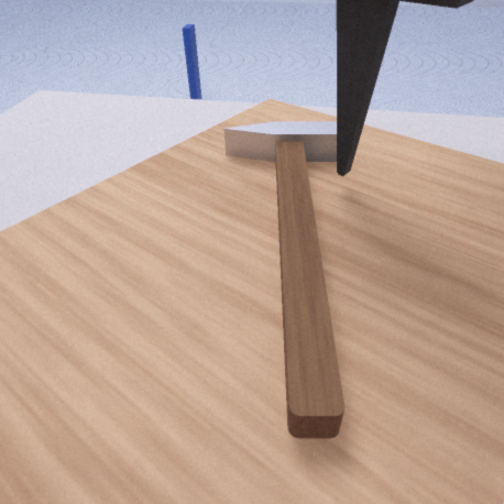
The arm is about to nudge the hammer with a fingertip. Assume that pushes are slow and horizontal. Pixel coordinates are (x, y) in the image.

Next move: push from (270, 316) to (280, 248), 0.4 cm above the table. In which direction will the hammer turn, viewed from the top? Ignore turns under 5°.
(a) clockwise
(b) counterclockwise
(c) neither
c
